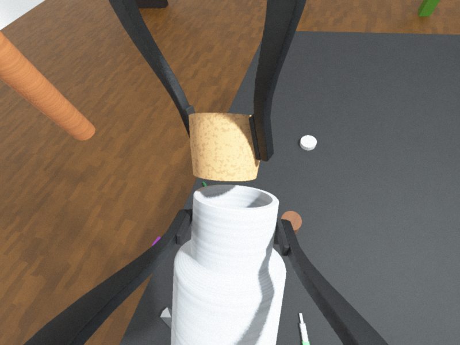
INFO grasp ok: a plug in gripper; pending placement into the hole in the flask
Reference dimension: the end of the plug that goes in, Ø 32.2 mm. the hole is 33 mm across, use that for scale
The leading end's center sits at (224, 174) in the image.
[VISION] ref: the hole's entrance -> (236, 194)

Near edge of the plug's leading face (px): (223, 180)
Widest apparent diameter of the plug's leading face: 63 px
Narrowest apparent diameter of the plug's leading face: 10 px
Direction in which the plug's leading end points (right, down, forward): [-0.05, 0.99, 0.15]
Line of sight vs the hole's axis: 74 degrees
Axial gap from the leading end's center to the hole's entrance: 8.2 mm
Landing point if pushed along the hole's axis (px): (223, 191)
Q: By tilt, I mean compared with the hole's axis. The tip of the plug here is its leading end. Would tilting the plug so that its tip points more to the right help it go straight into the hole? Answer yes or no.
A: no
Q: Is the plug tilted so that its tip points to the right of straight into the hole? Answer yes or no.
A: yes
